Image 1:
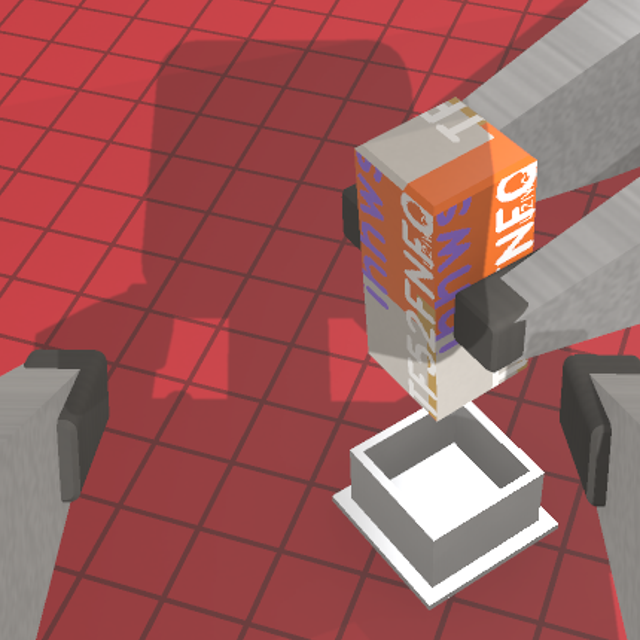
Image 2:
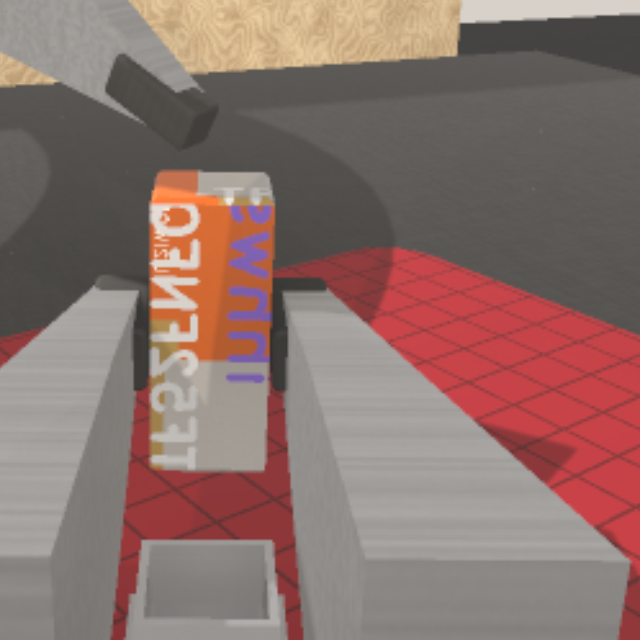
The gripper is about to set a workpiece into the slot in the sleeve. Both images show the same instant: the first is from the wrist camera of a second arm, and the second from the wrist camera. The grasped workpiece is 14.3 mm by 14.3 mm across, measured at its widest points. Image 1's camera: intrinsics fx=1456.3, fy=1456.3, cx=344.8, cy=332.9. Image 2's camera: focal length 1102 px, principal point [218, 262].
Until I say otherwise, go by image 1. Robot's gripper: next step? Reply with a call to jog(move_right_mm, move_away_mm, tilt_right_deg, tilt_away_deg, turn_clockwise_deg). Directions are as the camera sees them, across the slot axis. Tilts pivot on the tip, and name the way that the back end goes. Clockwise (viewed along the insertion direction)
jog(0.4, 0.3, 2, 1, 0)
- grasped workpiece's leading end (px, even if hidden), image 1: [447, 363]
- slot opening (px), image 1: [446, 461]
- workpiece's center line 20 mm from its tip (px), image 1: [445, 250]
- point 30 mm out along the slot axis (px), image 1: [452, 308]
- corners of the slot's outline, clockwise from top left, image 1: [363, 451], [455, 398], [530, 471], [435, 529]
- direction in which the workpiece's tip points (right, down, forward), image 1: [0.06, 0.68, 0.73]
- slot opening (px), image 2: [206, 579]
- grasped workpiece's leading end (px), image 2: [207, 447]
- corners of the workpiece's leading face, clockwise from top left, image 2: [160, 423], [255, 425], [259, 472], [155, 470]
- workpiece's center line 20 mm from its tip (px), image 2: [210, 303]
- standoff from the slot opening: 20 mm
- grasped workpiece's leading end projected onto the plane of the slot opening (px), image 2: [206, 577]
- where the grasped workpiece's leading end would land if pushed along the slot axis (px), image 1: [443, 463]
